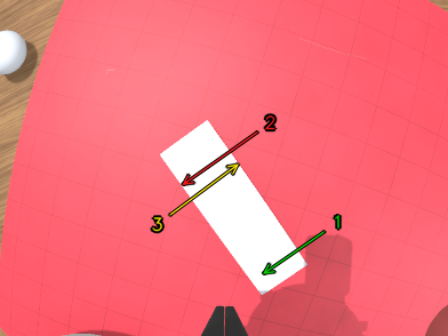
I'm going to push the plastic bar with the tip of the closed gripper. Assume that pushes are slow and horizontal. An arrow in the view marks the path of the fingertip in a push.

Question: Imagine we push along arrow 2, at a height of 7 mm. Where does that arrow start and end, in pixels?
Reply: From (257, 132) to (183, 184)

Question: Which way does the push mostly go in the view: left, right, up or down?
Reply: left

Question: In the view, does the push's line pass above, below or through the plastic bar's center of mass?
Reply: Above it

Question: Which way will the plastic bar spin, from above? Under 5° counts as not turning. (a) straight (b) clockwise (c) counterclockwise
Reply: c
